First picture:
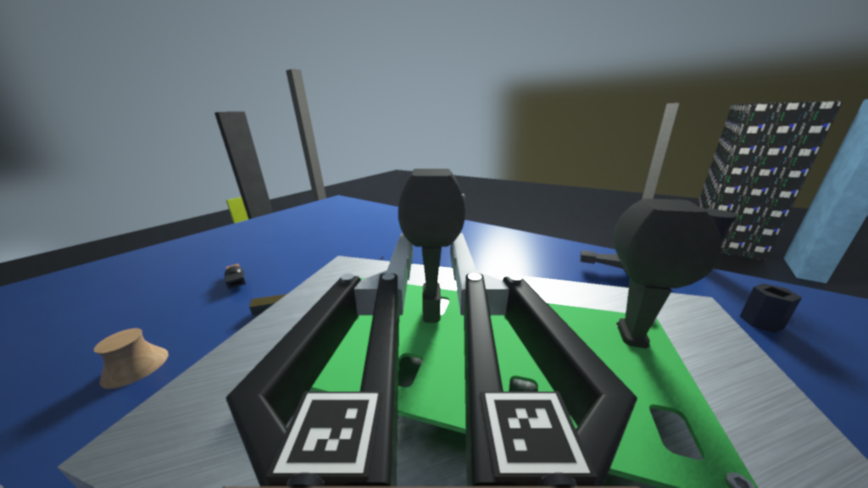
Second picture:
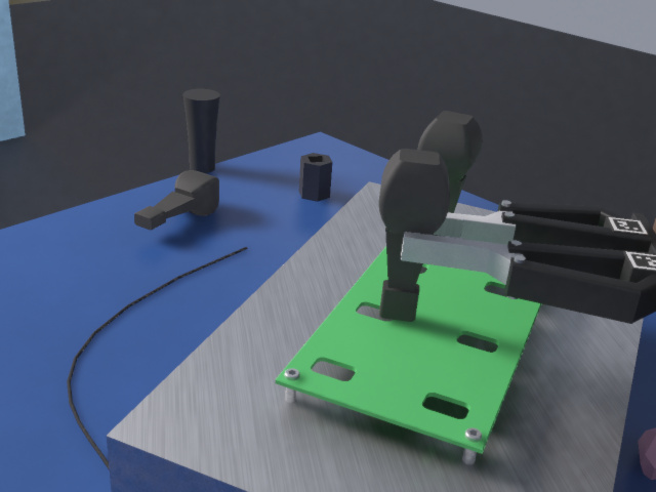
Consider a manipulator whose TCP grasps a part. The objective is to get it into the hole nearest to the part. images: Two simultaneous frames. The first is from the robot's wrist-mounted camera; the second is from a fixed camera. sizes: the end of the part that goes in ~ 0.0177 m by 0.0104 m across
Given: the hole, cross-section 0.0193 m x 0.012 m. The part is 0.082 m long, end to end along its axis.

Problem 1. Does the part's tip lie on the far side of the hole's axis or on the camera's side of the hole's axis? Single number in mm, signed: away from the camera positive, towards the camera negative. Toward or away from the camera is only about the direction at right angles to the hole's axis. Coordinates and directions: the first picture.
-10
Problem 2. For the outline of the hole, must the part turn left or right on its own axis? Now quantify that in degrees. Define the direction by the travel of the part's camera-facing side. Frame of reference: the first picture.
left, 18 degrees
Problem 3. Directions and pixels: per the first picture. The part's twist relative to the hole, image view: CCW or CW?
CCW
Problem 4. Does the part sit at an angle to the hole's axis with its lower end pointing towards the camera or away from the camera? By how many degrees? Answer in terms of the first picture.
away, 1 degree
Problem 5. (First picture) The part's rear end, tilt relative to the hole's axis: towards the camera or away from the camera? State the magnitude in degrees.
towards, 1 degree
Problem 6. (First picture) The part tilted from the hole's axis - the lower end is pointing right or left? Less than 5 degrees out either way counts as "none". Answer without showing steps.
none
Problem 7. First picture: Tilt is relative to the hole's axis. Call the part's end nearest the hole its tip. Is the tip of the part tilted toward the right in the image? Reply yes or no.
no
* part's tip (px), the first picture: [431, 313]
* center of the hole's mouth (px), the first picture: [437, 304]
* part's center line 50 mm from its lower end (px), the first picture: [431, 235]
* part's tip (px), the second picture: [397, 314]
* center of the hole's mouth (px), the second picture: [376, 311]
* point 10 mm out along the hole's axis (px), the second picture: [377, 294]
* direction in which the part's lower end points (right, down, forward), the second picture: [-0.08, 0.89, 0.44]
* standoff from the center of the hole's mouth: 2 mm
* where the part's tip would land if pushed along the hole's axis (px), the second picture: [396, 317]
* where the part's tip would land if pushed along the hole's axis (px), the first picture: [431, 315]
